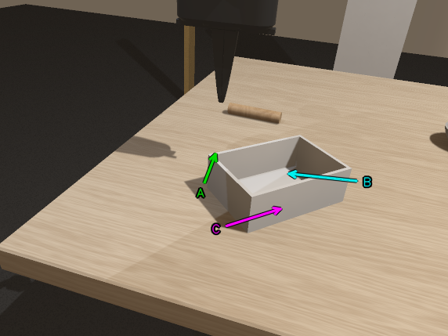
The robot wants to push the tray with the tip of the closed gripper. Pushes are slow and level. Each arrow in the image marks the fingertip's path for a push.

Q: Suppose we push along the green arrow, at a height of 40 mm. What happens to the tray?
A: It slides, and turns clockwise by about 15° (seen from above).
